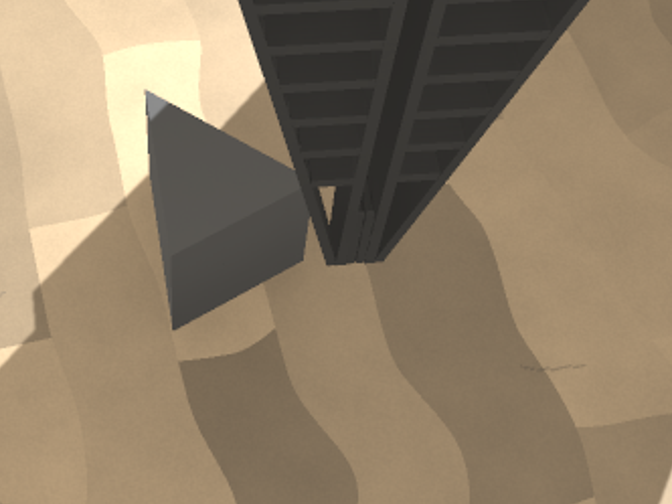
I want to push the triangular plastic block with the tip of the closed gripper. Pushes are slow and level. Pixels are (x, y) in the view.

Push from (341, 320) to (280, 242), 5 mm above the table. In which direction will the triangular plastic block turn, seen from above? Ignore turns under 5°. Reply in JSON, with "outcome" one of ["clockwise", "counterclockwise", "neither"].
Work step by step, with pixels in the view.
In the view, it goes mostly up.
The center of mass is at (208, 214). Projected to the push's height, it's at (208, 242).
The push's line passes right of the center of mass.
Pushing up, right of the center of mass, turns it counterclockwise.
Answer: {"outcome": "counterclockwise"}
